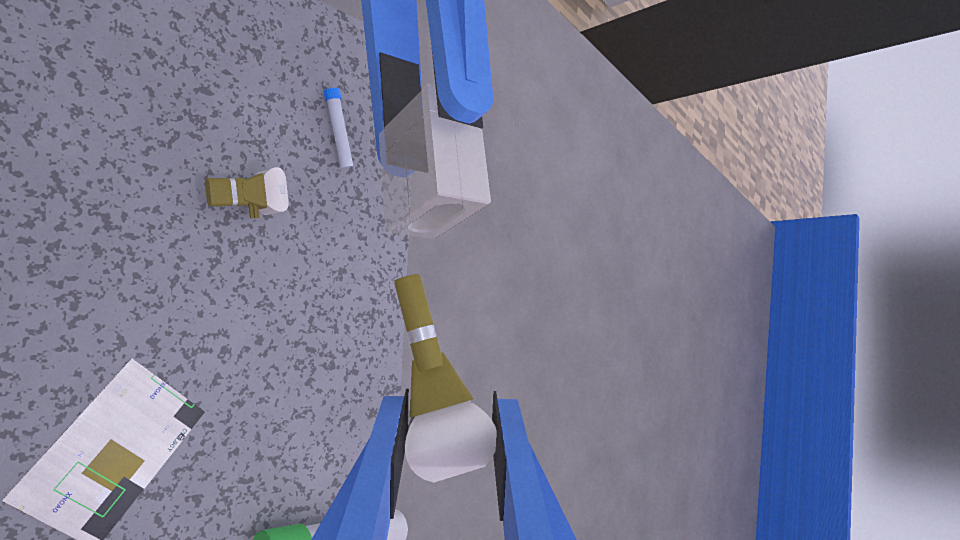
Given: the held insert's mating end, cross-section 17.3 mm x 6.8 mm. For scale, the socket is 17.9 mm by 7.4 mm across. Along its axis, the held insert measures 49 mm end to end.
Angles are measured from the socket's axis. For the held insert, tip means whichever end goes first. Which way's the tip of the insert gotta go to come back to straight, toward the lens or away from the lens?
Away

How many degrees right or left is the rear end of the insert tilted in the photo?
10° right.

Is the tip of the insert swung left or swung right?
It's swung left.

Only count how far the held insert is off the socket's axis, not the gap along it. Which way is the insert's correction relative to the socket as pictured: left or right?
Right

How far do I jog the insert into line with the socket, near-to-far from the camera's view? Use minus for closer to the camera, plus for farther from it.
-12 mm
